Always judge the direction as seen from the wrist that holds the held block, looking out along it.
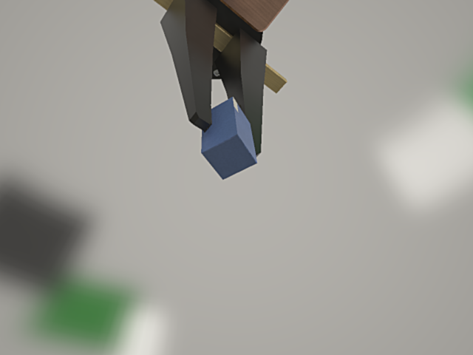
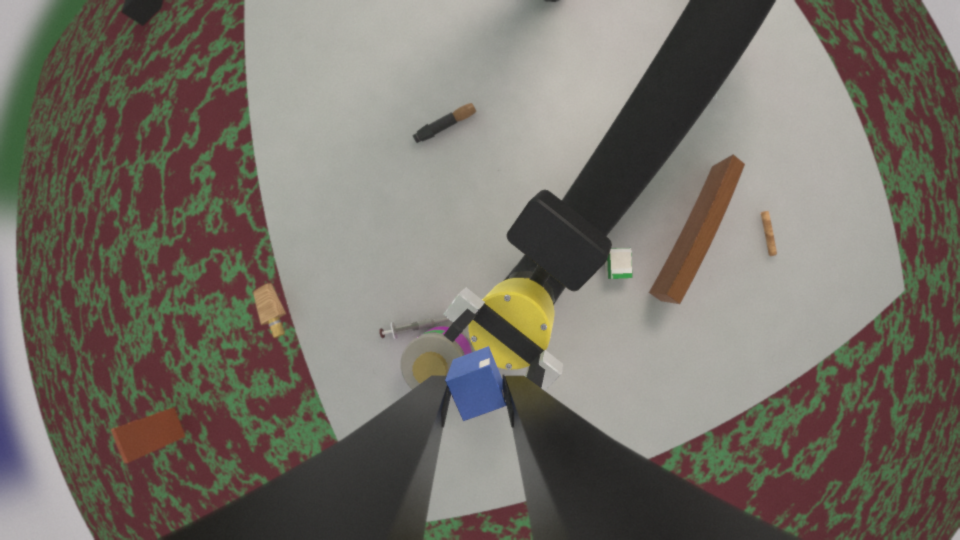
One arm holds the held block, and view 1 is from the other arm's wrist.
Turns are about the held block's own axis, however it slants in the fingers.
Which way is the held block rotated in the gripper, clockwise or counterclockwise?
counterclockwise
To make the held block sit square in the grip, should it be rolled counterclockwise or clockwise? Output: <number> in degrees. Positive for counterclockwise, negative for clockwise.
-22
